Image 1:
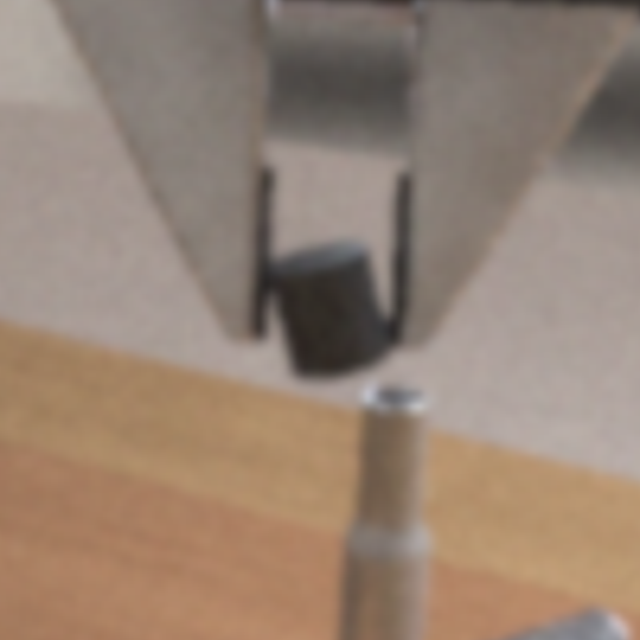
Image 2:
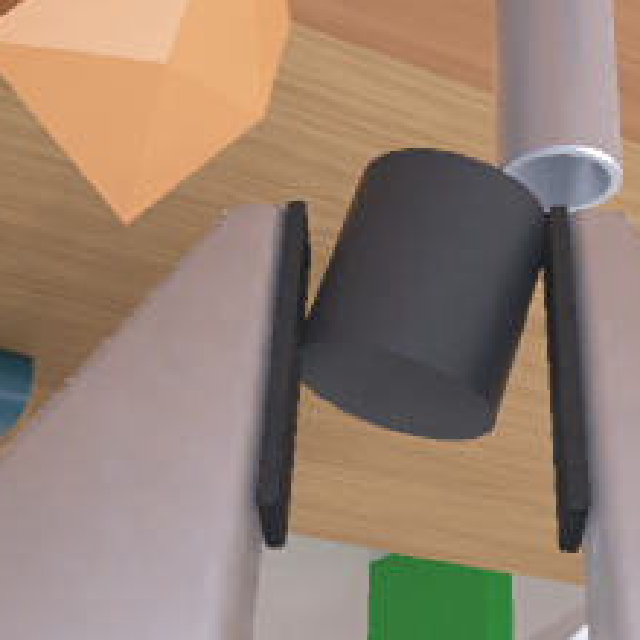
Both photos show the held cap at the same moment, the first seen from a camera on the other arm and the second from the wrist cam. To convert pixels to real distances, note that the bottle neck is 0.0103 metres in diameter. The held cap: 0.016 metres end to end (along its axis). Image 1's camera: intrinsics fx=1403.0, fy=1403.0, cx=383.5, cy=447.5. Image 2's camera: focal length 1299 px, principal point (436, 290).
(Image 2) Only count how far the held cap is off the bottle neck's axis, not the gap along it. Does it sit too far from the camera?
No.
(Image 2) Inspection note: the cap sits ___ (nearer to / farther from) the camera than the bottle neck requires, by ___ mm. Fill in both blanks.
Nearer to, 3 mm
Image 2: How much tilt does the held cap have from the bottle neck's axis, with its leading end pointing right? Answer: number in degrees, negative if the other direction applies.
16.0
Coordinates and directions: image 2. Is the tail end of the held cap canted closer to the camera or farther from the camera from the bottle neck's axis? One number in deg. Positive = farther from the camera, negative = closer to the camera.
-1.5
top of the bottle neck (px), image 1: (396, 396)
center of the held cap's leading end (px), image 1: (341, 363)
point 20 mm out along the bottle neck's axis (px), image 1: (405, 263)
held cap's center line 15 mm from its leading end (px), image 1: (318, 265)
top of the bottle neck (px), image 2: (558, 182)
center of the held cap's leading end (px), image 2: (456, 205)
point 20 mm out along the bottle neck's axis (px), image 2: (566, 416)
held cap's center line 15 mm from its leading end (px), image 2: (398, 377)
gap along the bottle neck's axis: 4 mm
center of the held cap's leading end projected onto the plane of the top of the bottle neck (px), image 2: (456, 162)
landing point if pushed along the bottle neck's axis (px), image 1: (340, 388)
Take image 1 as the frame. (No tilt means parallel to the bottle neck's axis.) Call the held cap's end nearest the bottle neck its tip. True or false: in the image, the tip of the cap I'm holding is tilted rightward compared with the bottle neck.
True
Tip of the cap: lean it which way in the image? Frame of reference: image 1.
Left
